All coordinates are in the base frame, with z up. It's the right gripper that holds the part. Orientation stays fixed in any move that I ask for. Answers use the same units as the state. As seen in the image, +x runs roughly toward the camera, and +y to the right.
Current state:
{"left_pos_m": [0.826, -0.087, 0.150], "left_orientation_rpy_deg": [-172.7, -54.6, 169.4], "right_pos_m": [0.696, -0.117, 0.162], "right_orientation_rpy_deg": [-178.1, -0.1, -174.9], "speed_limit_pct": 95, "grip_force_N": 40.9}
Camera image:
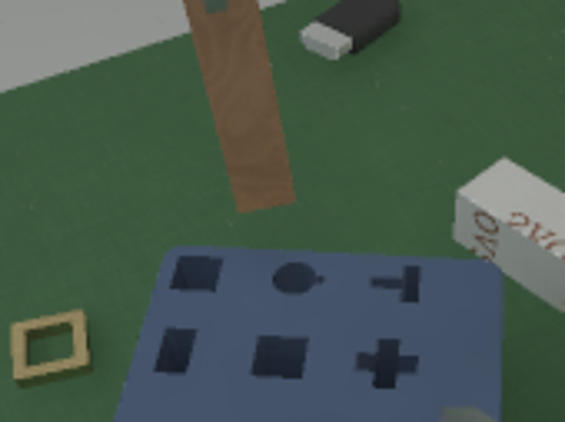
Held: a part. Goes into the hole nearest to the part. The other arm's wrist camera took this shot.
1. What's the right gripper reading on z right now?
0.162
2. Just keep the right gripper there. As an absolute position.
[0.696, -0.117, 0.162]
